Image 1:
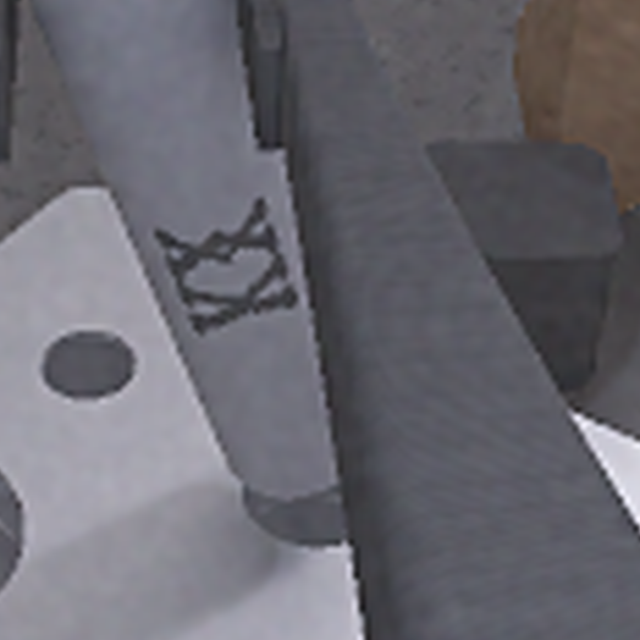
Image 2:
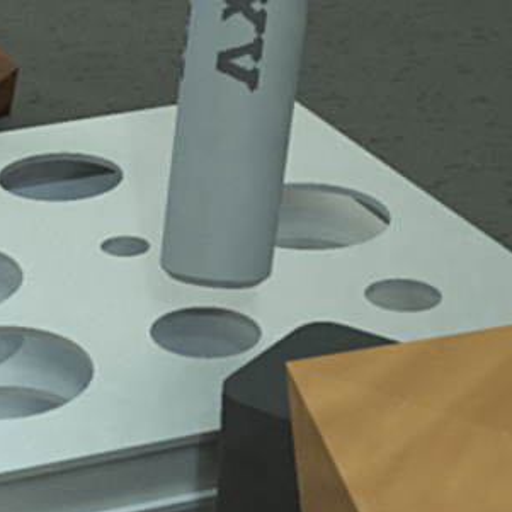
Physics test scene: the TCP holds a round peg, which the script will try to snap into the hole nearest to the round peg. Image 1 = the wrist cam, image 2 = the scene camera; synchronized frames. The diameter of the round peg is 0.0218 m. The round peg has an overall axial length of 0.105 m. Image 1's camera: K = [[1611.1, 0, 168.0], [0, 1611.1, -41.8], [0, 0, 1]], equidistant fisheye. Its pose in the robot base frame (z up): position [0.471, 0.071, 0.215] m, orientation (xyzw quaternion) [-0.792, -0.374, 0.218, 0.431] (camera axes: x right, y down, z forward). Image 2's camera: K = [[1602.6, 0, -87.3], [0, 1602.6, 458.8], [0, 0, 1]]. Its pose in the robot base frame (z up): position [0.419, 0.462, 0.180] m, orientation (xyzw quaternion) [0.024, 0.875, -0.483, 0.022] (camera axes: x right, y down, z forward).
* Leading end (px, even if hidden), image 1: [301, 443]
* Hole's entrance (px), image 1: [316, 489]
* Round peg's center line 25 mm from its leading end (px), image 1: [259, 332]
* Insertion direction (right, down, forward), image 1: [0.02, 0.85, 0.53]
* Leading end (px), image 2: [213, 278]
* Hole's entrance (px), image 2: [205, 331]
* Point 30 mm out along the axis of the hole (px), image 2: [211, 191]
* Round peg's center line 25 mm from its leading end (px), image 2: [229, 150]
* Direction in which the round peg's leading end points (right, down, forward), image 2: [-0.06, 0.94, 0.33]
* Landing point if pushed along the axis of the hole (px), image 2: [211, 326]
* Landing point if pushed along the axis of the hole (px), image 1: [298, 489]
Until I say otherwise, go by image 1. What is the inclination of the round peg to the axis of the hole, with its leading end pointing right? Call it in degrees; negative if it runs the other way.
14.4
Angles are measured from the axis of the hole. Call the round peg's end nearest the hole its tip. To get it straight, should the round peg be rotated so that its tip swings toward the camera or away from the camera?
Toward the camera
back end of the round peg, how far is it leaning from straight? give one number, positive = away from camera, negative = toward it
-4.2°
